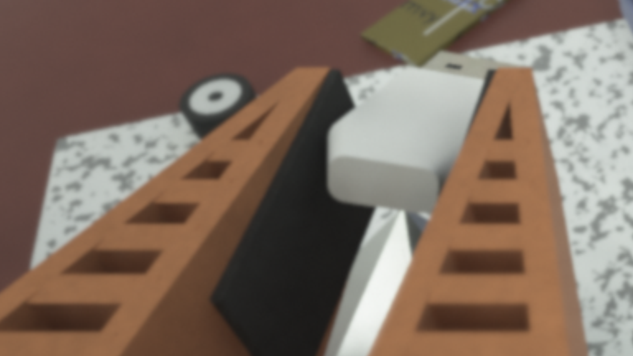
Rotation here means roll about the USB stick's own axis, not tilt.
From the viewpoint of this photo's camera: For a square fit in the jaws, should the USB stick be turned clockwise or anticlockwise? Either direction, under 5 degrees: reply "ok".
anticlockwise
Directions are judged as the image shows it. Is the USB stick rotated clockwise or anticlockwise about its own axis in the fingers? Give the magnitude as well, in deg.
clockwise, 11 degrees
